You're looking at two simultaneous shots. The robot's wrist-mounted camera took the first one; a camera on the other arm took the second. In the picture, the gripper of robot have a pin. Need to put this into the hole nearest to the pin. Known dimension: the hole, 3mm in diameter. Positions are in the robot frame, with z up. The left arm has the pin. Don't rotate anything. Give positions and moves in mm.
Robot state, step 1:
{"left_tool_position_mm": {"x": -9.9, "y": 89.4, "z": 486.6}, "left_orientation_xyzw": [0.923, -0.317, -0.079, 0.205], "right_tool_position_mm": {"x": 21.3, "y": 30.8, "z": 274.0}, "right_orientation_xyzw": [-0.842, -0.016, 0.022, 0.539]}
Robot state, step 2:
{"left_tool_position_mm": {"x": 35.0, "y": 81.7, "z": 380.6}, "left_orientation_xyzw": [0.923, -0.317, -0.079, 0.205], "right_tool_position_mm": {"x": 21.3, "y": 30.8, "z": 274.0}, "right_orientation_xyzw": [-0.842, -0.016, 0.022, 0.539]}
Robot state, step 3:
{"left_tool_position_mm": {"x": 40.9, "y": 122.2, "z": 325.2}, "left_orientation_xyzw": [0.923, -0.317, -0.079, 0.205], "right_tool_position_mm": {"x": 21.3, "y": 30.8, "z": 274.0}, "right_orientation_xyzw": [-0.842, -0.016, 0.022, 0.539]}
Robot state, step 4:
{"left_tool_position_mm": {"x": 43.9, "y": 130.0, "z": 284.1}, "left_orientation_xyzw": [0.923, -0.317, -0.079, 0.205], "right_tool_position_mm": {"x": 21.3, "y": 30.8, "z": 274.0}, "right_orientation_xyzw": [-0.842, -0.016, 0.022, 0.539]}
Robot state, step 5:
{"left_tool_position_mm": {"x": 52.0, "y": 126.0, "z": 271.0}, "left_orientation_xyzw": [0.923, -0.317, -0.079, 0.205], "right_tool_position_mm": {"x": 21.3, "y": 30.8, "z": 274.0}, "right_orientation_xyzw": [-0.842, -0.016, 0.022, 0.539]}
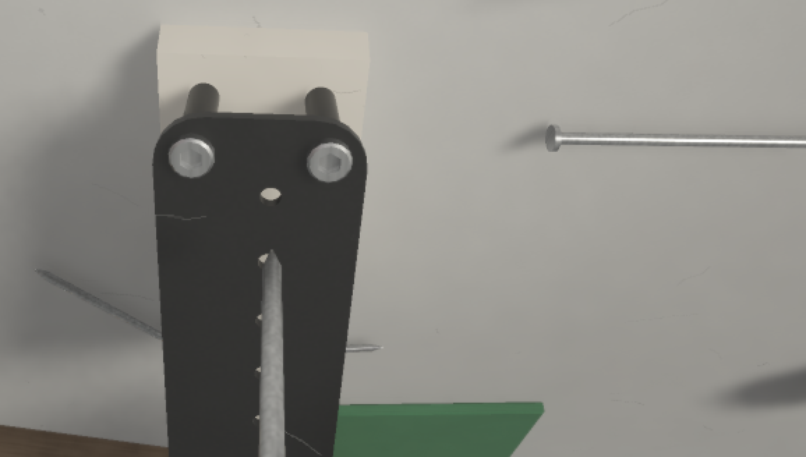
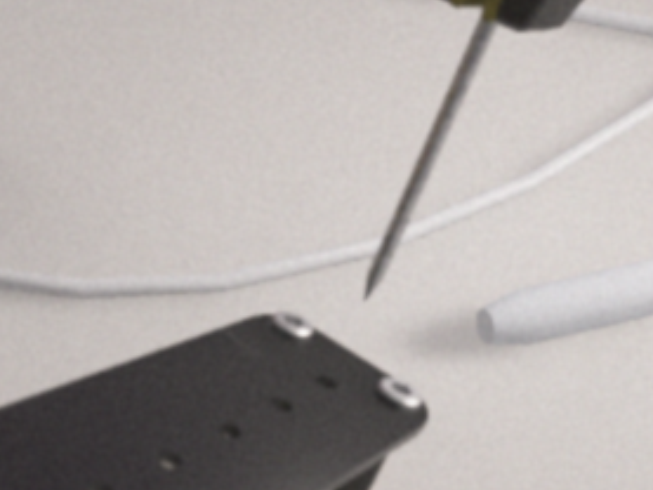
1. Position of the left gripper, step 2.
{"x": 35.0, "y": 81.7, "z": 380.6}
